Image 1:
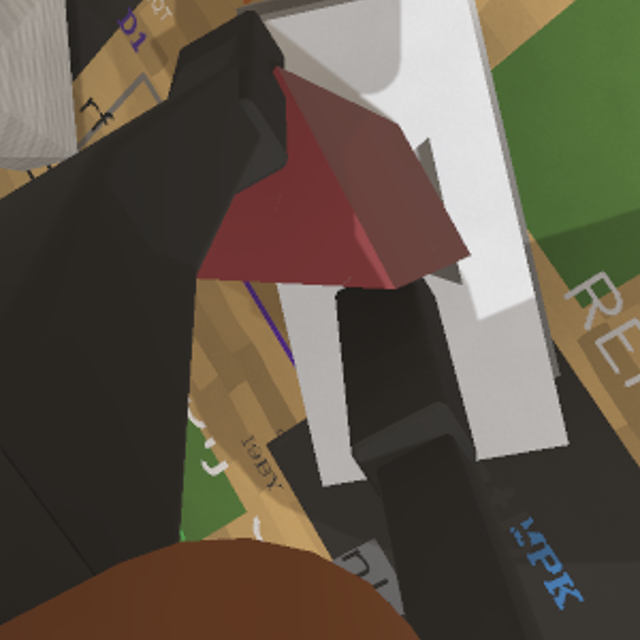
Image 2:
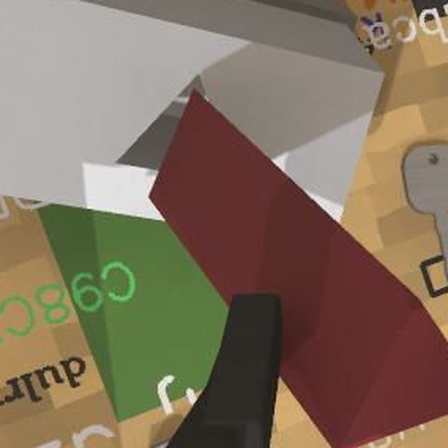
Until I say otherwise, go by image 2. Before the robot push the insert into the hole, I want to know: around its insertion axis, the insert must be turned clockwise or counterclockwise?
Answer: Clockwise
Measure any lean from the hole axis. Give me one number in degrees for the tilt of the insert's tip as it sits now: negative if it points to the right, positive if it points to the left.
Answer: +14°
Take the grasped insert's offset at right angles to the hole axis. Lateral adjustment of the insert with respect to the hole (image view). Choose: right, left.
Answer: Left
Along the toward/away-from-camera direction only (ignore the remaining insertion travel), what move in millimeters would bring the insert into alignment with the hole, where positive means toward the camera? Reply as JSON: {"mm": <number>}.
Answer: {"mm": 1.4}
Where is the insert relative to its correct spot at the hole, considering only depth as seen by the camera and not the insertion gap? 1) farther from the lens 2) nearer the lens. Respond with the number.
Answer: 1
